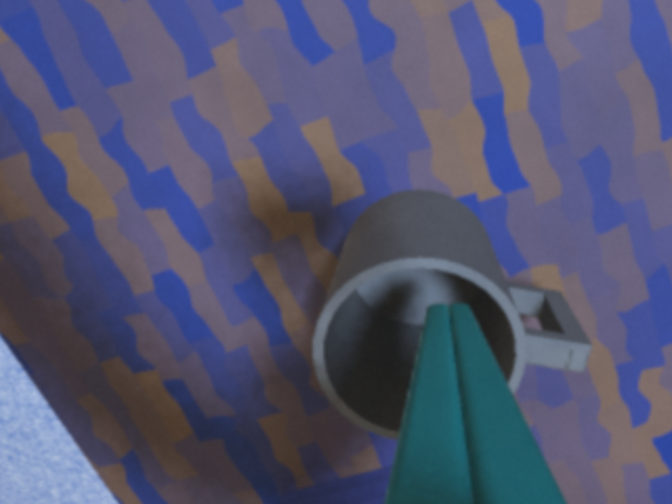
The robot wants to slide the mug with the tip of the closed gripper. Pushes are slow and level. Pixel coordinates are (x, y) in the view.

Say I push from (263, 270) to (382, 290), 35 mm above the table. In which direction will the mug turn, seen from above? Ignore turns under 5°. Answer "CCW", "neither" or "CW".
neither
